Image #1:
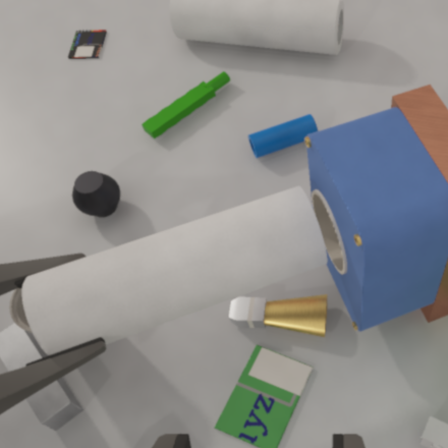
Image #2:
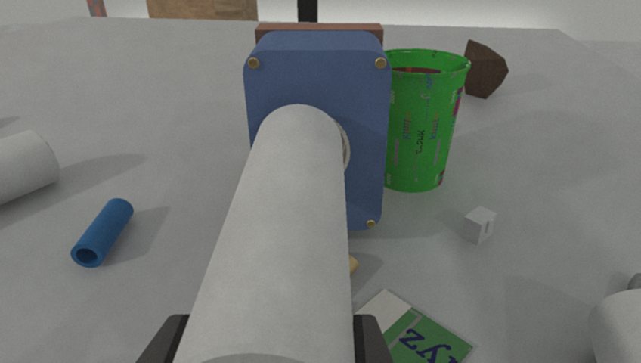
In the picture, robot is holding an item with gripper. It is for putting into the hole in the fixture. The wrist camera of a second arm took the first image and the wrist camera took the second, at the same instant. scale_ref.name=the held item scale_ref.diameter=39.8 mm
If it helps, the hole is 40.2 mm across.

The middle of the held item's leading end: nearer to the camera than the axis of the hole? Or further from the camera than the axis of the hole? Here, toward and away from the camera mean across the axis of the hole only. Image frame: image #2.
nearer
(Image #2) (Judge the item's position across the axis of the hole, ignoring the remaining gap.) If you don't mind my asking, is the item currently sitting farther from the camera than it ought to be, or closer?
closer
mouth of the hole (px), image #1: (327, 232)
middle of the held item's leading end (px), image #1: (311, 225)
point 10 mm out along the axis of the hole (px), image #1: (308, 239)
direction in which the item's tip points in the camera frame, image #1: [0.92, -0.33, 0.18]
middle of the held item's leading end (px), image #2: (299, 144)
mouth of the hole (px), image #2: (305, 152)
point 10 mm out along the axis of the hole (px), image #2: (304, 162)
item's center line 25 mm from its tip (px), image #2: (295, 171)
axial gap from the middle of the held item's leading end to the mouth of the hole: 7.1 mm
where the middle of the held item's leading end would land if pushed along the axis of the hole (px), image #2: (300, 138)
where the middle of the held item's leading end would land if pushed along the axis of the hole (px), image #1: (325, 220)
